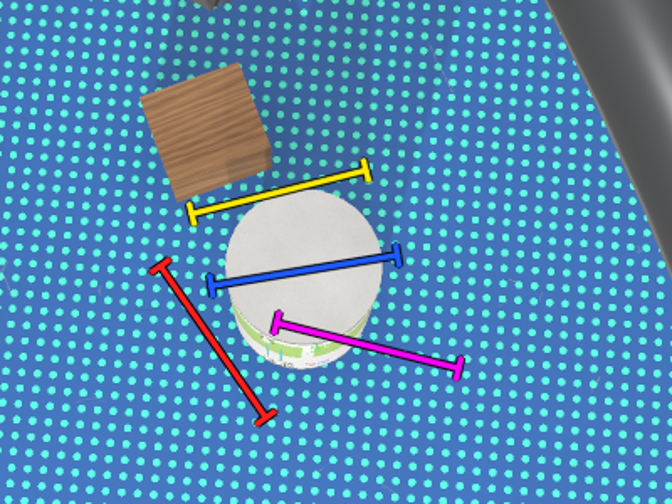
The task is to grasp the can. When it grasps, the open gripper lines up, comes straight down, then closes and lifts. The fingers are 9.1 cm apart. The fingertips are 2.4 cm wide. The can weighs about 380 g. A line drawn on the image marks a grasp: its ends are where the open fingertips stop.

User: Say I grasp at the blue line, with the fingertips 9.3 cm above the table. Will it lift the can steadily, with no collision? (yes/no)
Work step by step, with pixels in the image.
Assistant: Open fingertips: (211, 285) and (397, 255)
Way in: clear.
The fingers overlap it by 1.7 cm from their tips.
Width at the pads: 7.3 cm
Once gripped, the pads press on it head-on.
Weight: about 380 g
Center of mass: (302, 285), 0.1 cm horizontally from the middle of where it's gripped
The pads can hold that.
Answer: yes
